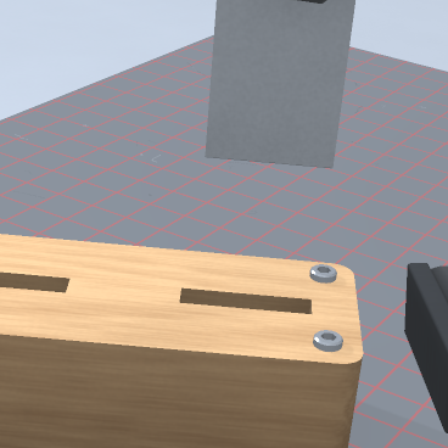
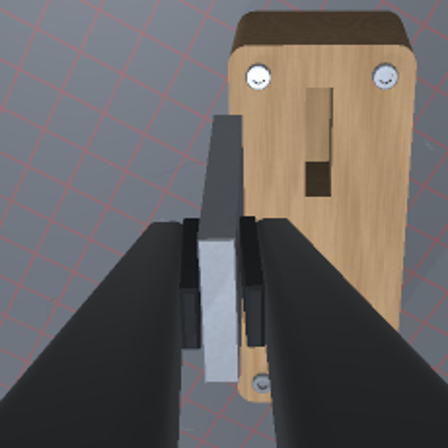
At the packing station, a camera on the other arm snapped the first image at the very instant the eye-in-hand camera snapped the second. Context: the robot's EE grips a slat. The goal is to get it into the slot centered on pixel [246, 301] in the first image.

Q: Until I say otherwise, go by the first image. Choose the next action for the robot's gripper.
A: Swing the slat's back end 2° to the far side, pivoting on its tip. Move the slat 1 mm left and 15 mm to the near side. Then push it straight in.
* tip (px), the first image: (269, 157)
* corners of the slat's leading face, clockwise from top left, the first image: (206, 146), (331, 157), (332, 169), (204, 157)
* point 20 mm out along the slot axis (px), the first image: (257, 189)
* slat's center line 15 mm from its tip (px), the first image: (278, 71)
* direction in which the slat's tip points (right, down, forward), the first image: [-0.08, 0.83, 0.54]
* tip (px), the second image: (229, 174)
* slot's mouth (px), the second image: (318, 143)
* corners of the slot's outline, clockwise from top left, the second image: (305, 87), (333, 87), (330, 196), (304, 196)
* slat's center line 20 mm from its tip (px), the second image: (225, 227)
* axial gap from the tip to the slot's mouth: 19 mm
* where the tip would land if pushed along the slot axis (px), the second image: (236, 134)
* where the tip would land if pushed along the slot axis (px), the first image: (258, 260)
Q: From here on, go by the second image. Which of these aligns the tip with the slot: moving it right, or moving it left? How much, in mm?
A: 15 mm right
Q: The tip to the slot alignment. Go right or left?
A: right
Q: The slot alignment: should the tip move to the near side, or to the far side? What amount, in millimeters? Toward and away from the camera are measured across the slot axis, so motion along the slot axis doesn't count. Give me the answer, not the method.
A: 1 mm to the far side
